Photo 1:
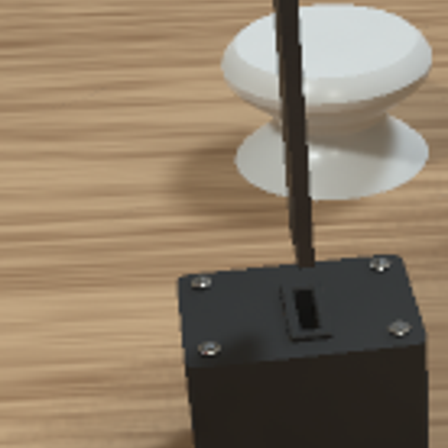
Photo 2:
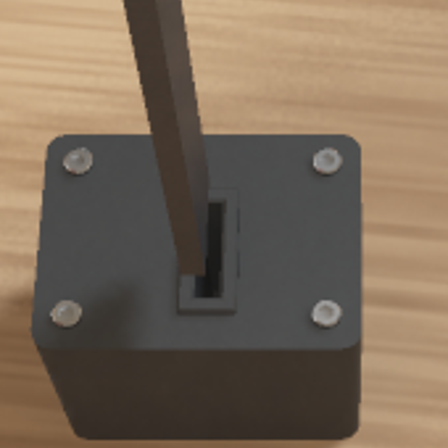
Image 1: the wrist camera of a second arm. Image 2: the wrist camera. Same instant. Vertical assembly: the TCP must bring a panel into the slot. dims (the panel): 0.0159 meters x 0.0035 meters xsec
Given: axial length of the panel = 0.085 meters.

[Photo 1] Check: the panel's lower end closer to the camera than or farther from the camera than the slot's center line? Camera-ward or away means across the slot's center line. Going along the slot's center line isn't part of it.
closer
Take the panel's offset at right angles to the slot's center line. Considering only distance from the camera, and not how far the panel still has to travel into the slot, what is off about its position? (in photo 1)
It is too close to the camera
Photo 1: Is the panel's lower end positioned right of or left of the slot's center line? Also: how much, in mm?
0.1 mm right
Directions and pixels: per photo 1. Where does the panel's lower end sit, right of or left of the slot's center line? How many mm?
0.1 mm right
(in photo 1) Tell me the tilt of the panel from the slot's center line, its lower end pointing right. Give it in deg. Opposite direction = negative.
0
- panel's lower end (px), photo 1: (302, 248)
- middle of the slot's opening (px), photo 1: (305, 307)
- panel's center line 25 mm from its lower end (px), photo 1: (294, 138)
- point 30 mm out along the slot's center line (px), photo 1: (297, 184)
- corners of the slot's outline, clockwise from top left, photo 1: (292, 289), (310, 287), (319, 327), (300, 329)
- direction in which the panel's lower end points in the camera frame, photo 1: [0.03, 0.81, 0.59]
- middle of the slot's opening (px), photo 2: (208, 248)
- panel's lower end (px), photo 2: (195, 226)
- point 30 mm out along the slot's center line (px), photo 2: (192, 152)
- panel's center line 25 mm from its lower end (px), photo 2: (179, 139)
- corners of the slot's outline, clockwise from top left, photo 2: (197, 201), (222, 201), (219, 295), (193, 295)
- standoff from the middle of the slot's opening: 17.9 mm
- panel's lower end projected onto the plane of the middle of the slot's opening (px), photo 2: (204, 279)
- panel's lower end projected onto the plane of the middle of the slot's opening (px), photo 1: (307, 321)
